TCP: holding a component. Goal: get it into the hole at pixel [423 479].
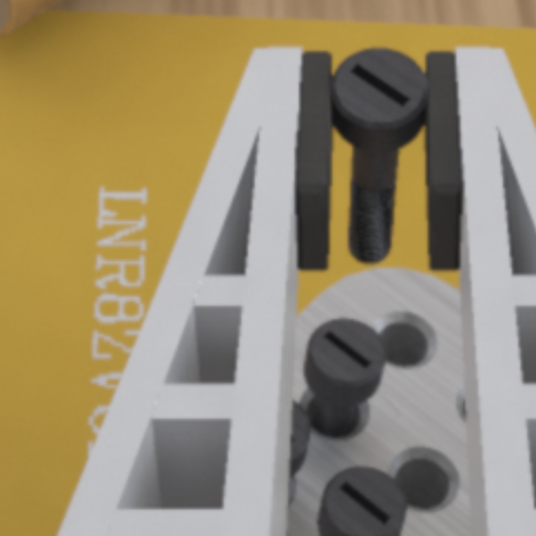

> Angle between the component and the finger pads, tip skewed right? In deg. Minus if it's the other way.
-2
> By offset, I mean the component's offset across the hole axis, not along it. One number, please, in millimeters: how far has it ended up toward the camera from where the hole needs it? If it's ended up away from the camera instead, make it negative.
-6.9 mm
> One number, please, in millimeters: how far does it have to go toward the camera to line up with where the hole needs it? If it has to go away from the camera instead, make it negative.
+6.9 mm
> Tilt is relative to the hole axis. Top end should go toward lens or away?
away
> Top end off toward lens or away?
toward
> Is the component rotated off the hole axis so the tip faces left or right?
right
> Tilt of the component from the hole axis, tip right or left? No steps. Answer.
right
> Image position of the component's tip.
[369, 246]
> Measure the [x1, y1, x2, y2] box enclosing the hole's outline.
[395, 454, 451, 504]
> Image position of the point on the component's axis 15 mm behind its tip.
[375, 158]
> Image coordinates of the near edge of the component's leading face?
[364, 265]
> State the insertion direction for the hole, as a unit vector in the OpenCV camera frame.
[-0.13, 0.69, 0.71]
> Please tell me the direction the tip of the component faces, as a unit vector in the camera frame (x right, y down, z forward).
[-0.04, 0.58, 0.81]
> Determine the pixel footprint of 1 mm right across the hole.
10.5
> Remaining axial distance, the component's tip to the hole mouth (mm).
24.0 mm
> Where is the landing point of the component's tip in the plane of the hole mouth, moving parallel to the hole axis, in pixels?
[338, 391]
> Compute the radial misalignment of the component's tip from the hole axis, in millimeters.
12.3 mm
